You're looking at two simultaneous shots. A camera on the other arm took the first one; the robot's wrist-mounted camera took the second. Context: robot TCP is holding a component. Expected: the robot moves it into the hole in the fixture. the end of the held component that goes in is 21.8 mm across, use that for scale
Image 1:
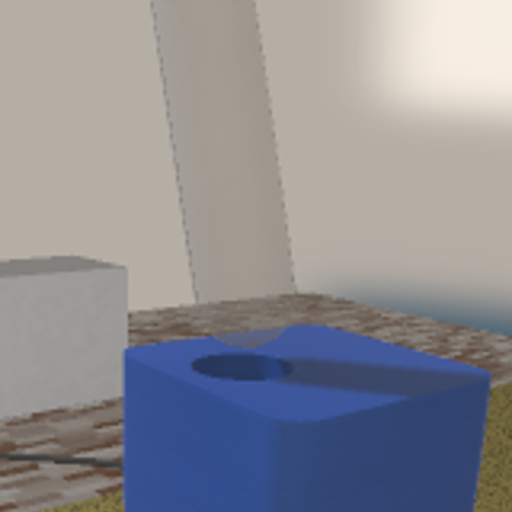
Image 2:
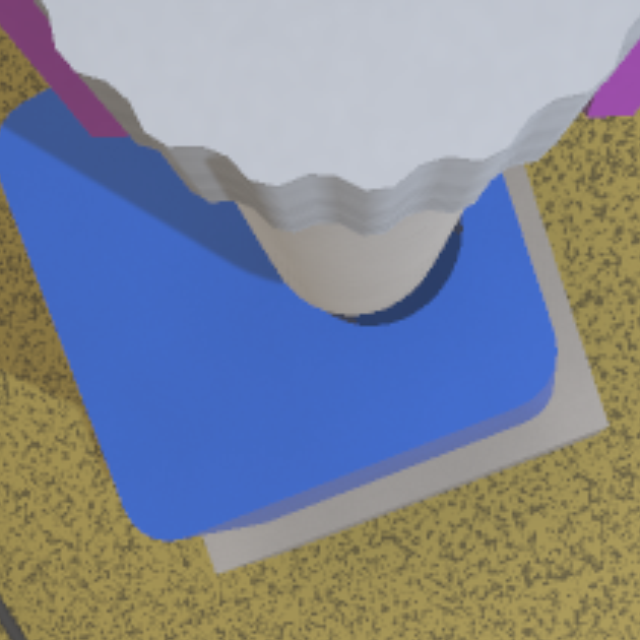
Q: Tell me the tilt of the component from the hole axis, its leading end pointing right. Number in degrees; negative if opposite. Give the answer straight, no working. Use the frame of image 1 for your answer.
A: 10
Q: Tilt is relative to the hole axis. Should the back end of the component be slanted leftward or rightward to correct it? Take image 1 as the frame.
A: It should be slanted rightward.
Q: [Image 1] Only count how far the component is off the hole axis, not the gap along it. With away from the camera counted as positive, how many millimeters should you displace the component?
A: -1 mm
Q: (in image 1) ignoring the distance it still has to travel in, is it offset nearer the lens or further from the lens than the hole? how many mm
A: further from the lens, 1 mm
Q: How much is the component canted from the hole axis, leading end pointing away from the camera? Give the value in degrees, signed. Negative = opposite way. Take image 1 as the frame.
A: 0
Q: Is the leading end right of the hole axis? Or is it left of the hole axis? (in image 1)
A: Right
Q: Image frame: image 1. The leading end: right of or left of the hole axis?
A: Right
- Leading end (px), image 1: [252, 344]
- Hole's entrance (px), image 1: [243, 366]
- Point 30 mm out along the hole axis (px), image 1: [247, 228]
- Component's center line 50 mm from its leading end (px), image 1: [219, 115]
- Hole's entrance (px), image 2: [375, 235]
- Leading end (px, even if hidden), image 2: [354, 232]
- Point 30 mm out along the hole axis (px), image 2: [334, 180]
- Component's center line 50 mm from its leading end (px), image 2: [353, 148]
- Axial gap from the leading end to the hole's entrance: 5 mm
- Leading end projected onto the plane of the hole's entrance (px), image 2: [360, 239]
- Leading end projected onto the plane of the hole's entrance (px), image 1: [251, 365]
